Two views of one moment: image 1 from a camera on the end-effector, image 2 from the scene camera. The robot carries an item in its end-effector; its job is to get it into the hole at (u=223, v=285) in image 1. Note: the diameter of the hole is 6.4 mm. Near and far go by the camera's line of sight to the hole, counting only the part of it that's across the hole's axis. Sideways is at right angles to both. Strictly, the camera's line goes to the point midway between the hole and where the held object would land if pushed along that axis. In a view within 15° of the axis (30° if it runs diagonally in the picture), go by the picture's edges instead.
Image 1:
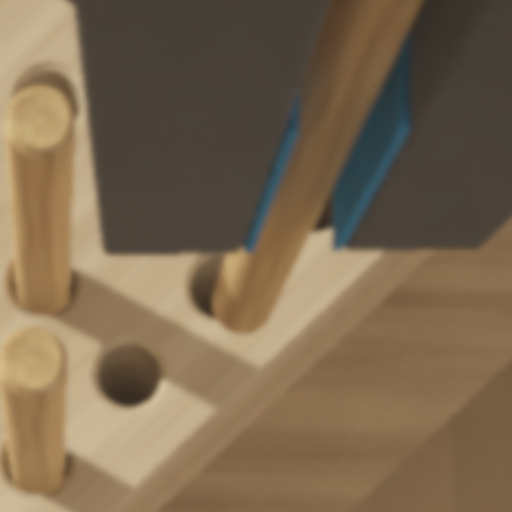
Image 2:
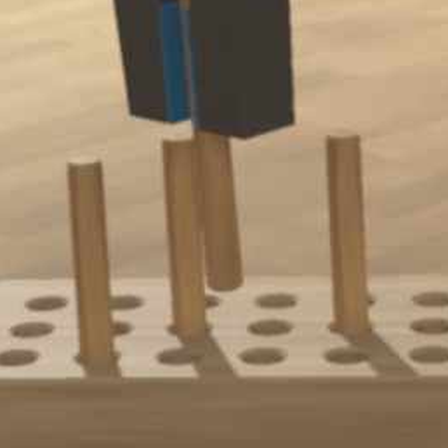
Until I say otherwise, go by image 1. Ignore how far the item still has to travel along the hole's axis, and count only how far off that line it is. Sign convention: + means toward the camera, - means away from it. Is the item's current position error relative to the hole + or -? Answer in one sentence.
The error is +.

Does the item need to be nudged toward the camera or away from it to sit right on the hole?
Away from it

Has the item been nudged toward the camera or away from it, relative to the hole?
Toward it

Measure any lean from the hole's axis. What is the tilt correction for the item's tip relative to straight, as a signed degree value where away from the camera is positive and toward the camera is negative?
-2°

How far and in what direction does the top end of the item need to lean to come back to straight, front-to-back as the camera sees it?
2° away from the camera
